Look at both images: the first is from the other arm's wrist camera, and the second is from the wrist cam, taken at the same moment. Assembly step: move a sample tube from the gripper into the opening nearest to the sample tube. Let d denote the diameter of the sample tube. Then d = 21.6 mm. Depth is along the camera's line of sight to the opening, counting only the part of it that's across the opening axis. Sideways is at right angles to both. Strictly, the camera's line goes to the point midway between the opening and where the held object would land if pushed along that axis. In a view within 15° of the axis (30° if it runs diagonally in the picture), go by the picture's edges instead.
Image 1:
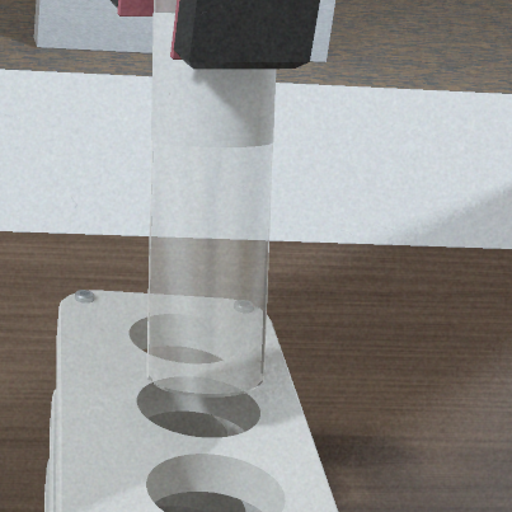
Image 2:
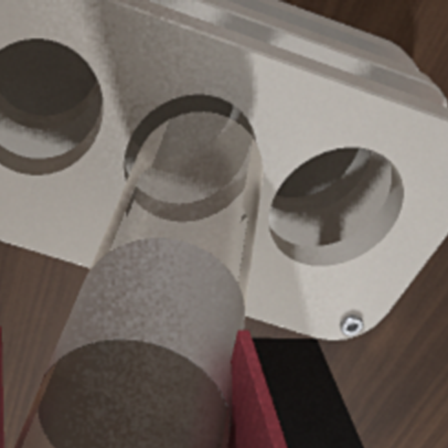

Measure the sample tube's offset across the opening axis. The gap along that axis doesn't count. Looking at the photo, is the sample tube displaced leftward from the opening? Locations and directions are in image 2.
No
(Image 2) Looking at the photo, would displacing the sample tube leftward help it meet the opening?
Yes
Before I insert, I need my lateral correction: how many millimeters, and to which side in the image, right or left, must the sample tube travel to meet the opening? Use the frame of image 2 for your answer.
0.9 mm, left
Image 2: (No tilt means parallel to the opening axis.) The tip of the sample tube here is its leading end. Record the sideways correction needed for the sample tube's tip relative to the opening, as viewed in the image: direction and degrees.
Left, 11°
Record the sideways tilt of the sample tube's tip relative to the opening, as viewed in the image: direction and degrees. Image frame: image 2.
Right, 11°
